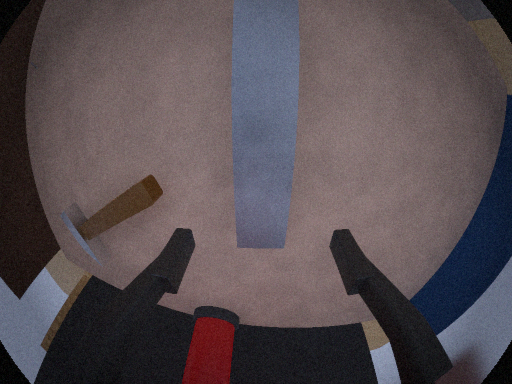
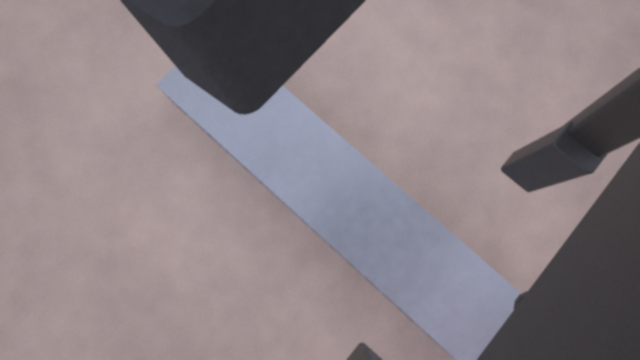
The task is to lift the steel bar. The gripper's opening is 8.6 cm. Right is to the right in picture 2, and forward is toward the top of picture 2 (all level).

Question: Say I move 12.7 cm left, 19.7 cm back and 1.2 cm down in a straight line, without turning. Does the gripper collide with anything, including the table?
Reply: No.
